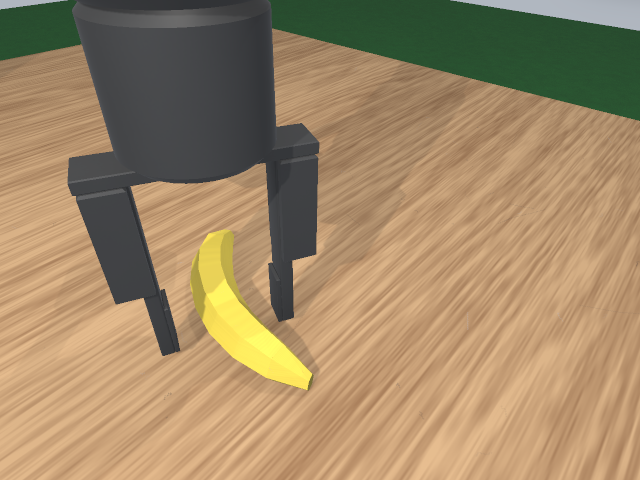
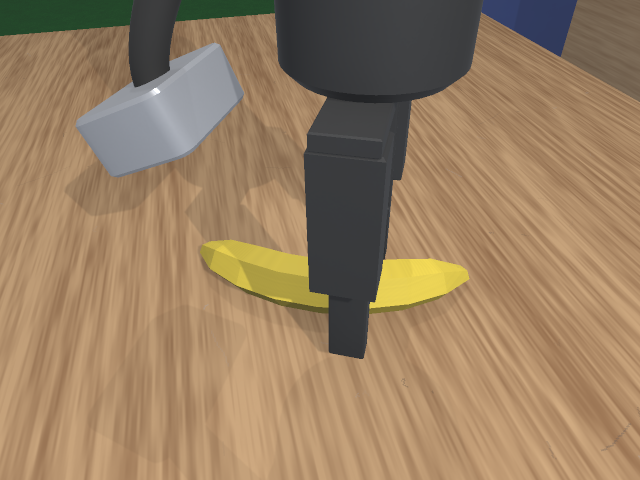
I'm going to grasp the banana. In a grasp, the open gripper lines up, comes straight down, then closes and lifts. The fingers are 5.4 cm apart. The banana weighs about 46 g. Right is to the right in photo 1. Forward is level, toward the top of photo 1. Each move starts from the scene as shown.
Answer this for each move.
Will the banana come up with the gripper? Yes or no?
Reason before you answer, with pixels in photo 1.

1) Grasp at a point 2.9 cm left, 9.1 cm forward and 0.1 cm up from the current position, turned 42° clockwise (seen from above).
Open fingertips: [174, 218] and [241, 234]
Their height above the table: 1.0 cm
Way in: clear.
The fingers overlap it by 0.4 cm from their tips.
They only catch its edge, so the first finger pushes it aside.
Answer: No

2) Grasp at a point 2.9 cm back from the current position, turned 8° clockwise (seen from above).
Open fingertips: [162, 382] and [271, 360]
Their height above the table: 0.8 cm
Way in: a finger hits the banana at [268, 335].
Answer: No

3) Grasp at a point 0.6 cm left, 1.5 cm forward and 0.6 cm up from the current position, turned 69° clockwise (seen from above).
Open fingertips: [195, 275] and [248, 326]
Their height above the table: 1.4 cm
Way in: a finger hits the banana at [198, 262].
Answer: No

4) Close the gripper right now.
Open fingertips: [178, 340] and [274, 313]
Their height above the table: 0.8 cm
Way in: clear.
The fingers overlap it by 1.4 cm from their tips.
Width at the pads: 2.9 cm
Once gripped, the pads press on it about 5° from head-on.
Weight: about 46 g
Center of mass: [228, 298], 1.9 cm horizontally from the middle of where it's gripped
The pads can hold that.
Answer: Yes

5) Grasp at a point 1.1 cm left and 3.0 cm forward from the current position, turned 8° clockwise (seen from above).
Open fingertips: [171, 295] and [261, 280]
Their height above the table: 0.8 cm
Way in: clear.
The fingers overlap it by 1.4 cm from their tips.
Width at the pads: 2.6 cm
Once gripped, the pads press on it head-on.
Weight: about 46 g
Center of mass: [228, 298], 1.7 cm horizontally from the middle of where it's gripped
The pads can hold that.
Answer: Yes

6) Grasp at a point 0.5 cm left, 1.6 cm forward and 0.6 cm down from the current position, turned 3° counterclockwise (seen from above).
Open fingertips: [178, 327] and [267, 299]
Their height above the table: 0.2 cm
Way in: clear.
The fingers overlap it by 2.0 cm from their tips.
Width at the pads: 2.6 cm
Once gripped, the pads press on it head-on.
Weight: about 46 g
Center of mass: [228, 298], 0.6 cm horizontally from the middle of where it's gripped
The pads can hold that.
Answer: Yes
